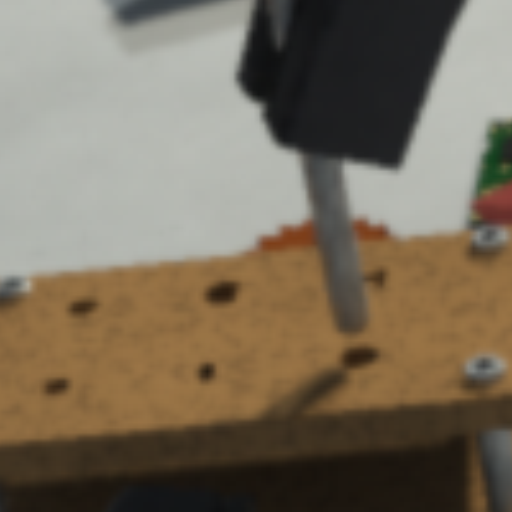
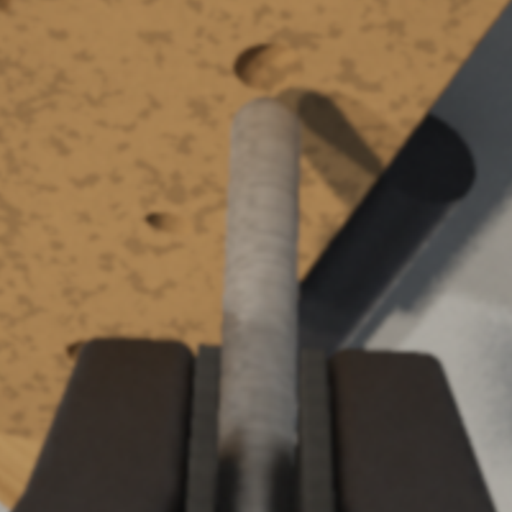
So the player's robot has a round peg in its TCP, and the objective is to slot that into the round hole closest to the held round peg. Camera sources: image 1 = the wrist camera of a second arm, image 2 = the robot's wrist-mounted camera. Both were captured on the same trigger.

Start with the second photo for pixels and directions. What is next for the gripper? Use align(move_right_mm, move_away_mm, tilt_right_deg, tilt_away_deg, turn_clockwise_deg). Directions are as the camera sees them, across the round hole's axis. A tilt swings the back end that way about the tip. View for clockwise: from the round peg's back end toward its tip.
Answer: align(0.1, 0.0, 0, 0, 0)
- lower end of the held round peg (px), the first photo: (354, 332)
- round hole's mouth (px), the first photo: (358, 356)
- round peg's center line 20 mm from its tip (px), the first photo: (328, 198)
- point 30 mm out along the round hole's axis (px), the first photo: (319, 155)
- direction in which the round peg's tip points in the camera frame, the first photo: [0.12, 0.80, 0.59]
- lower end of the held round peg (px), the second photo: (266, 105)
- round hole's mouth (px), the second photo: (268, 67)
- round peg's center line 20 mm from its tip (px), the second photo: (259, 326)
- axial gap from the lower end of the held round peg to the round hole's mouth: 3.8 mm
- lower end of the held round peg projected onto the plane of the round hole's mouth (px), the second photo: (268, 67)
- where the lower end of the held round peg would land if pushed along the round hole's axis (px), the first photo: (358, 356)
